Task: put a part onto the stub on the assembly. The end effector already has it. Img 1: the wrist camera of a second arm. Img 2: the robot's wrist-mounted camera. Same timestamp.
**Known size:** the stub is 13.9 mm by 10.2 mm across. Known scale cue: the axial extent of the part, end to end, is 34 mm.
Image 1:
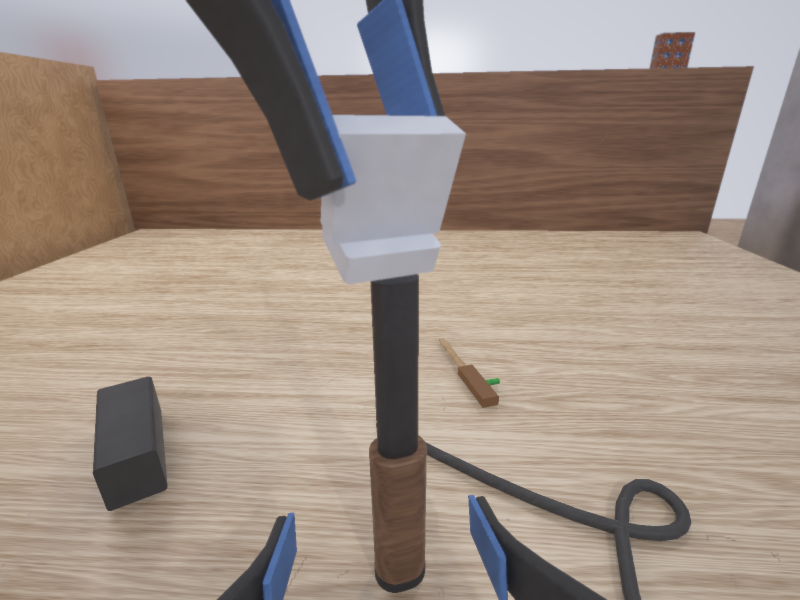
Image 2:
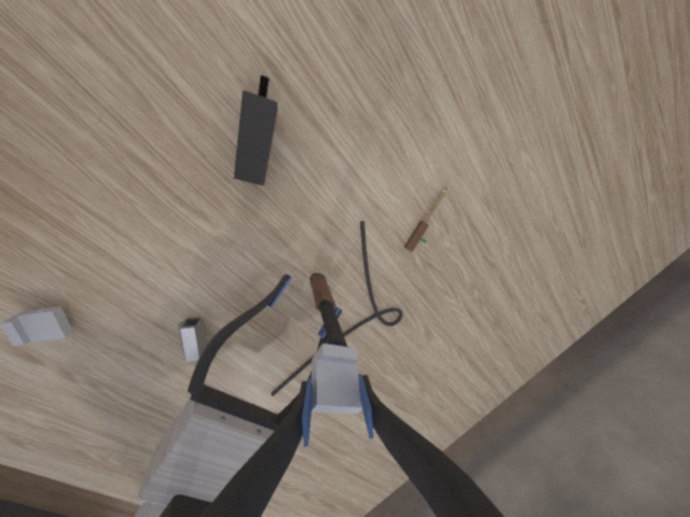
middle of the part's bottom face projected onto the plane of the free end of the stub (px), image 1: (378, 280)
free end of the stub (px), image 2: (338, 347)
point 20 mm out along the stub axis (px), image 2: (344, 367)
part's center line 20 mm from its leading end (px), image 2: (336, 384)
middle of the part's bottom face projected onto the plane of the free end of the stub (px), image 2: (332, 346)
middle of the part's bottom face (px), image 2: (334, 354)
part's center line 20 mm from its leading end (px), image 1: (387, 185)
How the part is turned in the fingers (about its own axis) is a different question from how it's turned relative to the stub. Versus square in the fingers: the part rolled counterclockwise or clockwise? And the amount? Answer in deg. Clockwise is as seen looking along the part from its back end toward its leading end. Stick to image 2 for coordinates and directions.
clockwise, 24.4°
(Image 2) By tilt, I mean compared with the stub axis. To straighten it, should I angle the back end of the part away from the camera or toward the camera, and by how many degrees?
Toward the camera, 19.2 degrees
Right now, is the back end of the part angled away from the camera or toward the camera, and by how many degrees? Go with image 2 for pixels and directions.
Away from the camera, 19.2 degrees
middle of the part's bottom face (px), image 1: (377, 253)
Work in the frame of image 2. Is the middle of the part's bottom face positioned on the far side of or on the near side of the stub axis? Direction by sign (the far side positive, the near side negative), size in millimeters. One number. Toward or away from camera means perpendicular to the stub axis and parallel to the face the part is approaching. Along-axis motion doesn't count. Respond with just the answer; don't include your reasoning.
-2.6
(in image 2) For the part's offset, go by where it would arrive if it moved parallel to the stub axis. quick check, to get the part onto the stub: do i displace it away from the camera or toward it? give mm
away from the camera, 2.6 mm
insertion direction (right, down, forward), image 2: [-0.23, -0.32, 0.92]
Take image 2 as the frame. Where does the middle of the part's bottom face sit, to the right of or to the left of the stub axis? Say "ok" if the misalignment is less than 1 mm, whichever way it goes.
left
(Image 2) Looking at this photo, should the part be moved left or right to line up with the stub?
It should be moved right.
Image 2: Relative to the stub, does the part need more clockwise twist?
Yes.
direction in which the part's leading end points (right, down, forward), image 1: [-0.16, 0.72, 0.67]
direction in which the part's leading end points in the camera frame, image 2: [-0.10, -0.64, 0.76]
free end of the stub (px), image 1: (394, 277)
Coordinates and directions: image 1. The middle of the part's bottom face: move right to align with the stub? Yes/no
yes
